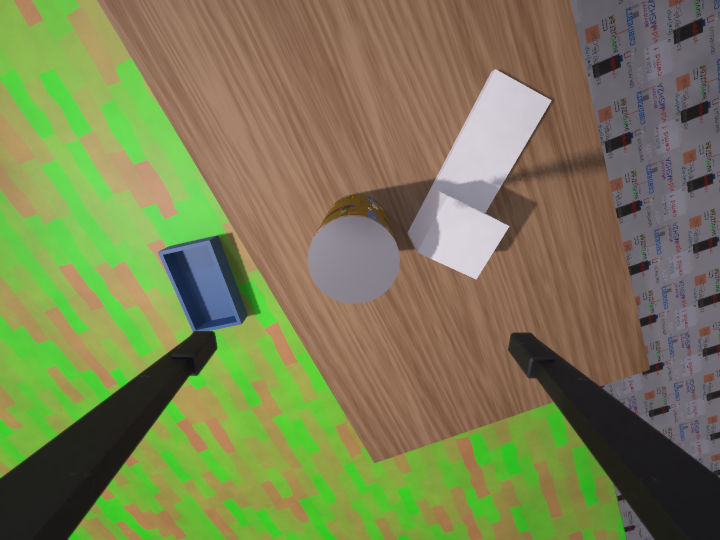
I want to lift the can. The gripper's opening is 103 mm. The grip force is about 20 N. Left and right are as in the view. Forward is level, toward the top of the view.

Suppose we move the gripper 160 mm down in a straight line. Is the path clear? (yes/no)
yes
